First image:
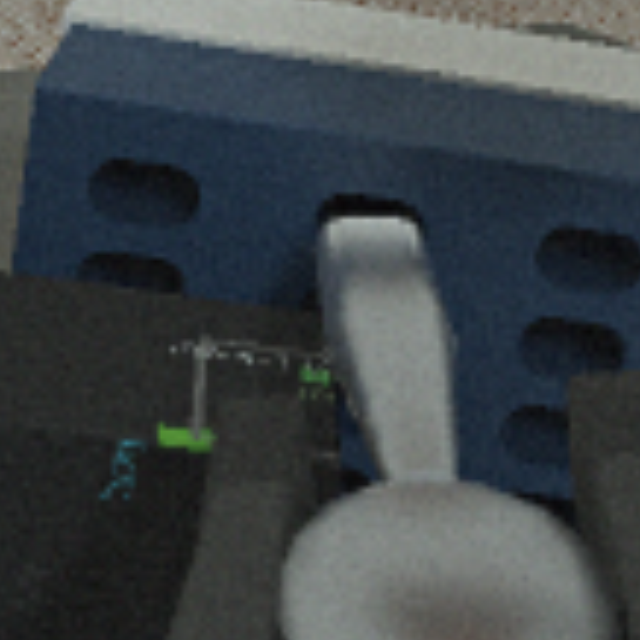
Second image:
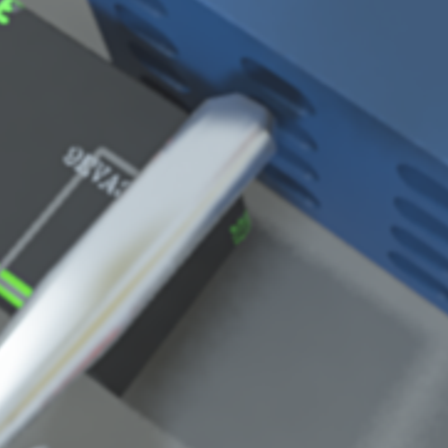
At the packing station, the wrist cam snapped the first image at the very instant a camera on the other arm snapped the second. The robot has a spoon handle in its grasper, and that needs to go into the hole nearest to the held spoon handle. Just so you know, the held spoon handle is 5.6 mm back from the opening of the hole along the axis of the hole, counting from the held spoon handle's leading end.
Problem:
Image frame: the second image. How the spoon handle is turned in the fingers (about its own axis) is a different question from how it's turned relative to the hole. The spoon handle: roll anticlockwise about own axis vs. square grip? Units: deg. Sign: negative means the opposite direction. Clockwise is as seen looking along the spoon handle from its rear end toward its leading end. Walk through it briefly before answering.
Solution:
Across its leading end, its midline runs from (234, 98) to (276, 121)
Square in the fingers, that would run from (234, 100) to (275, 120)
So it's rolled about 5° clockwise
Answer: -5
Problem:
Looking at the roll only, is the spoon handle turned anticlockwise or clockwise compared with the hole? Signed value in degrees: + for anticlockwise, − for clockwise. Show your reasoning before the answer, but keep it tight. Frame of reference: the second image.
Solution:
Across its leading end, its midline runs from (234, 98) to (276, 121)
Matched to the hole, that would run from (233, 96) to (276, 124)
So it's rolled about 9° anticlockwise
Answer: 9
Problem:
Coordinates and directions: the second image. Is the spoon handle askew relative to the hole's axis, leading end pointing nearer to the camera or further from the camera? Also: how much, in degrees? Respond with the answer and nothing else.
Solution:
6° further
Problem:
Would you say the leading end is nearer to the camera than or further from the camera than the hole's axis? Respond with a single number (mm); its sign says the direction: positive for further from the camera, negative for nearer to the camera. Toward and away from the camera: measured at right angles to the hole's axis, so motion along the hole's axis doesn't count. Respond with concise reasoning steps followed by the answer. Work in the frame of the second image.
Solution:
The second image: leading end at (254, 110), hole at (277, 87)
The first image: leading end at (367, 240), hole at (369, 227)
Let g be the gap along the axis, d the offset away from the second image's camera, and s the offset to the right in the second image
s ≈ -0.4 mm
In the second image it looks 5.3 mm out along the axis: 0.94 g + 0.33 d = 5.3
In the first image it looks 1.7 mm out along the axis: 0.35 g + 0.78 d + 0.51 s = 1.7
Solving: g = 5.7 mm, d = -0.1 mm
Answer: -0.1
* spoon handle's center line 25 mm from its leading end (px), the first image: (379, 293)
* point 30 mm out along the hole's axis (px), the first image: (374, 311)
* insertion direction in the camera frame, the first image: [-0.03, -0.23, 0.97]
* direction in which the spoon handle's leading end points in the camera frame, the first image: [-0.06, -0.14, 0.99]
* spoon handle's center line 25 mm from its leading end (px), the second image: (156, 221)
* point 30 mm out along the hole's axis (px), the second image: (159, 224)
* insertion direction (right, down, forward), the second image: [0.60, -0.72, 0.35]
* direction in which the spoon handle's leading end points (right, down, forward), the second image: [0.58, -0.68, 0.44]
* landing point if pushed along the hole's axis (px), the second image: (275, 85)
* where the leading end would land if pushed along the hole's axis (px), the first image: (366, 226)
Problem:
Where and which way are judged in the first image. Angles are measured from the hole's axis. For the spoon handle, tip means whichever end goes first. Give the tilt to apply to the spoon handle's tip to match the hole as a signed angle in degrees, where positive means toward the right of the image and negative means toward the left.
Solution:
+3°
